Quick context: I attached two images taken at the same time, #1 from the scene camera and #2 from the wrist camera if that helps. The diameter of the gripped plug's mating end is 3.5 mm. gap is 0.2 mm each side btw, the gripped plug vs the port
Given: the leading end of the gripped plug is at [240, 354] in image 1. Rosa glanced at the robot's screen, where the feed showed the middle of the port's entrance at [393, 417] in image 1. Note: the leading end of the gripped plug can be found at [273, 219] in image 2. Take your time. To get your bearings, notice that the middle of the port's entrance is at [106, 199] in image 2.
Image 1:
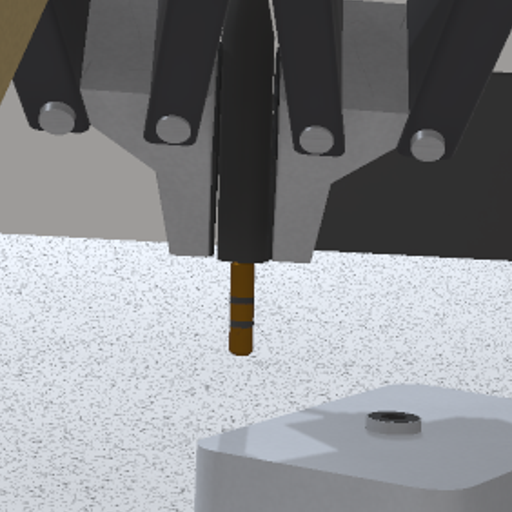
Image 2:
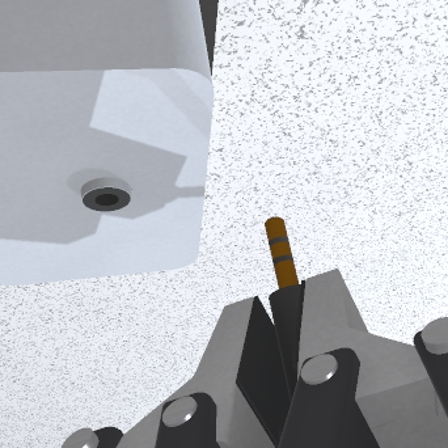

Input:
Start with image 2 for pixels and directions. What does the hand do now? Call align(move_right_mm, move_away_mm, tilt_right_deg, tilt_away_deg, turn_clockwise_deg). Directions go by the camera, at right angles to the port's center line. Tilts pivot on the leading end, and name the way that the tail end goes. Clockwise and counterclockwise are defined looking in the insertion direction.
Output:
align(-27.0, -5.8, -2, -1, 0)
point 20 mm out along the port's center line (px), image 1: [402, 278]
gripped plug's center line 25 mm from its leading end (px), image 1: [244, 185]
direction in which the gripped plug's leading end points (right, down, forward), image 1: [-0.06, 0.98, 0.20]
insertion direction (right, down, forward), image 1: [-0.09, 0.97, 0.22]
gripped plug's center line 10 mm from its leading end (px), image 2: [285, 271]
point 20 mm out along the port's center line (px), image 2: [114, 313]
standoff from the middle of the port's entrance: 4.8 mm
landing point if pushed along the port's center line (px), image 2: [269, 196]
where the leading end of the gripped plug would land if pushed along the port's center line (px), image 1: [239, 386]
